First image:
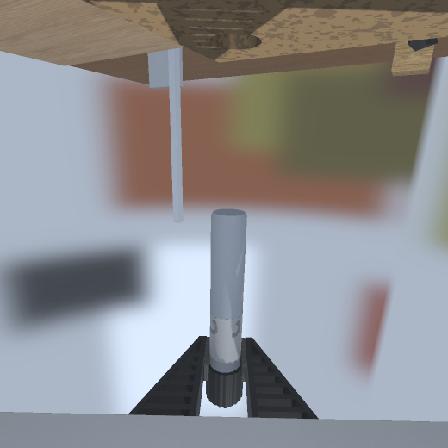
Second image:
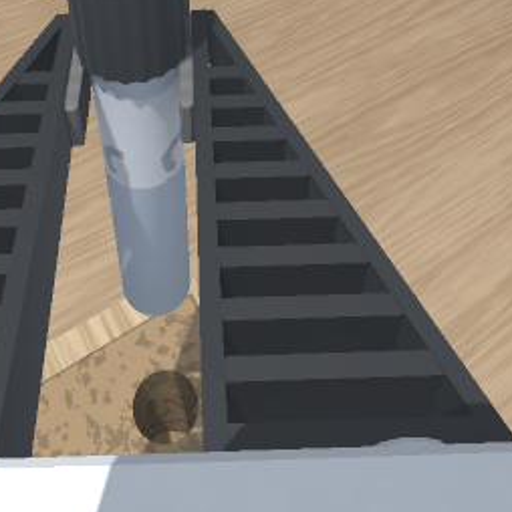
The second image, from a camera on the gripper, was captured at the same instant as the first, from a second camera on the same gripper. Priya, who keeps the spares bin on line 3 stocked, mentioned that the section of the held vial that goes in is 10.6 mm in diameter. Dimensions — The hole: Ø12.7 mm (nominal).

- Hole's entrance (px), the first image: (235, 41)
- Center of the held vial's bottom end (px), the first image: (229, 212)
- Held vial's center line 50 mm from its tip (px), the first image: (225, 354)
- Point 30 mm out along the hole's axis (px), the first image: (232, 167)
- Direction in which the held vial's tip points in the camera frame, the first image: [0.03, -0.95, -0.32]
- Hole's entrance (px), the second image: (165, 405)
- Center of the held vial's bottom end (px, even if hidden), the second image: (156, 284)
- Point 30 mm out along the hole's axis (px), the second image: (157, 328)
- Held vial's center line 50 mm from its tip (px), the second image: (134, 58)
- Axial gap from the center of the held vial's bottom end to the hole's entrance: 42.8 mm
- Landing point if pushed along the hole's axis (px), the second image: (168, 403)
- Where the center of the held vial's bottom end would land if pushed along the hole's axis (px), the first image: (233, 42)
